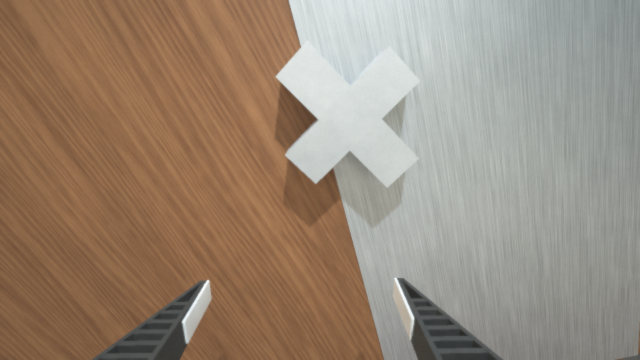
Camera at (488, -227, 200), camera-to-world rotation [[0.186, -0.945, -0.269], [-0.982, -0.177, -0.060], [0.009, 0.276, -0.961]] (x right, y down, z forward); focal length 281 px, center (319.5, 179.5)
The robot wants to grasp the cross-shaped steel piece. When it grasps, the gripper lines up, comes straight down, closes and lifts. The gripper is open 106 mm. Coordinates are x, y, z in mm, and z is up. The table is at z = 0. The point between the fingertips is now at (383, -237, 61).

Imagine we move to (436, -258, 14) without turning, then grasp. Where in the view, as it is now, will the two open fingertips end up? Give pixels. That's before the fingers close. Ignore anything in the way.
(271, 185) and (424, 183)

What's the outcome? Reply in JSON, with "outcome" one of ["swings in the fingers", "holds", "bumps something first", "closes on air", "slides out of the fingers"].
{"outcome": "slides out of the fingers"}

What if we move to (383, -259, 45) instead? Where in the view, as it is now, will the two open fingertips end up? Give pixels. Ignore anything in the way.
(254, 278) and (420, 276)

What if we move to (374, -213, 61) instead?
(167, 296) and (348, 294)

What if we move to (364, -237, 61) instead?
(208, 315) and (385, 313)

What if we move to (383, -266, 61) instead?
(259, 297) and (440, 294)

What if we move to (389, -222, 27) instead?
(207, 246) and (362, 244)

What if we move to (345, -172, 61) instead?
(95, 326) and (272, 323)

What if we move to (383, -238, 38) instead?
(223, 267) and (385, 264)
